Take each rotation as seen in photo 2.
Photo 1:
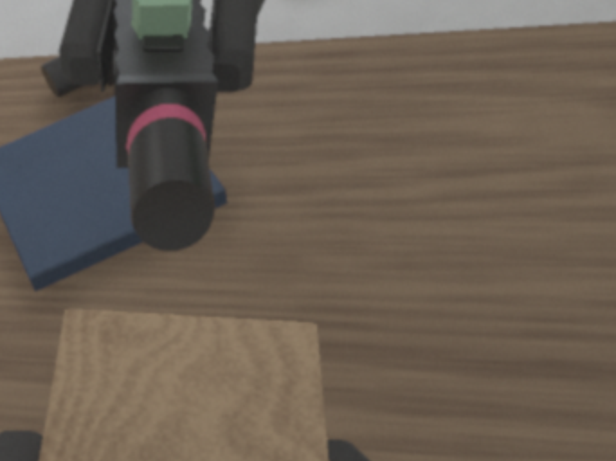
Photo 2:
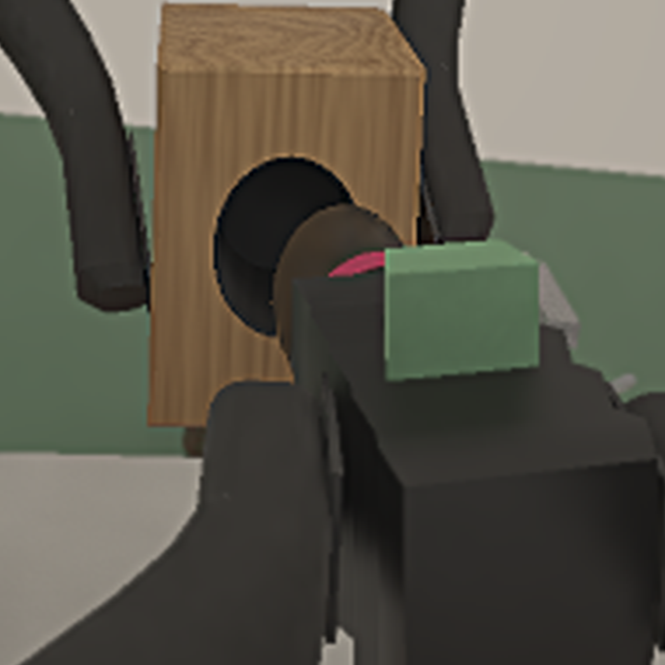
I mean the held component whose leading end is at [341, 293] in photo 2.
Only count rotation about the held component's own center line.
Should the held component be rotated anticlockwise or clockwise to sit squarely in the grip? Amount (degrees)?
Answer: 3° clockwise

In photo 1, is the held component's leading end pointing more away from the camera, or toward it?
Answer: toward
